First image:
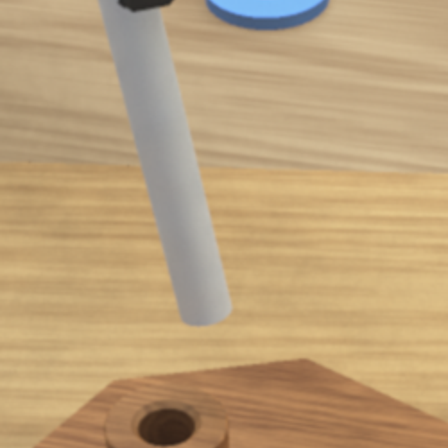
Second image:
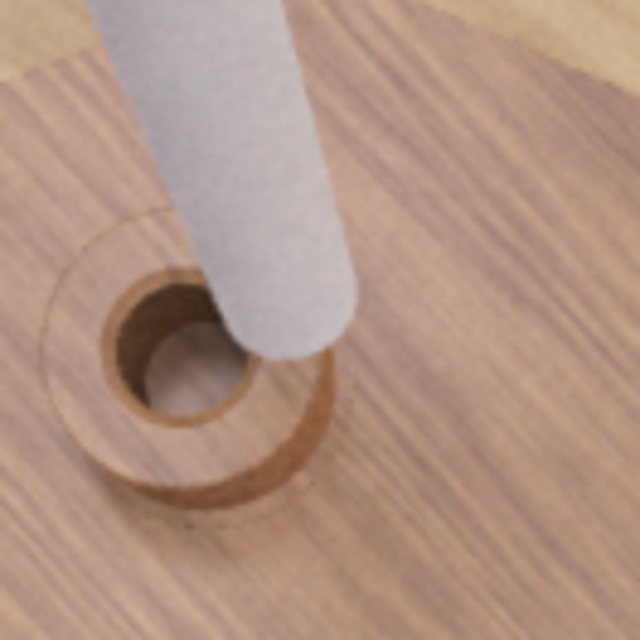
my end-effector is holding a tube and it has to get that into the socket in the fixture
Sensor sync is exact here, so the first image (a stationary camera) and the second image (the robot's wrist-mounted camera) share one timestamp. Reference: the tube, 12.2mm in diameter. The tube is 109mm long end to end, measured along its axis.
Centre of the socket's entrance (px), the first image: (166, 422)
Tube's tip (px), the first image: (206, 312)
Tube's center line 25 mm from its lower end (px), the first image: (182, 218)
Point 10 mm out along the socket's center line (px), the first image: (163, 391)
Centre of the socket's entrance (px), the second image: (180, 347)
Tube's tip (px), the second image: (288, 295)
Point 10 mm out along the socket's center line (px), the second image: (168, 330)
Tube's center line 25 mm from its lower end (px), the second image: (247, 177)
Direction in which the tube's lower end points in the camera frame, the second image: [0.22, 0.19, 0.96]
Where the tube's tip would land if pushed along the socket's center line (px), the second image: (308, 346)
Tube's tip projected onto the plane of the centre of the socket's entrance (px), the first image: (212, 401)

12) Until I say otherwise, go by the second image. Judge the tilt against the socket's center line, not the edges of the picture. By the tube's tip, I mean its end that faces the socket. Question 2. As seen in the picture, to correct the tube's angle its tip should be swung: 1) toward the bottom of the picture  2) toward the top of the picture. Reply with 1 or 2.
2

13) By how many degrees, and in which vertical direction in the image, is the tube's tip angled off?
11° down

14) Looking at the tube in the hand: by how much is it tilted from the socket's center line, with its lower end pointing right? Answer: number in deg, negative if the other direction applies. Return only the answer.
+4

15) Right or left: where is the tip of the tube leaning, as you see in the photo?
right
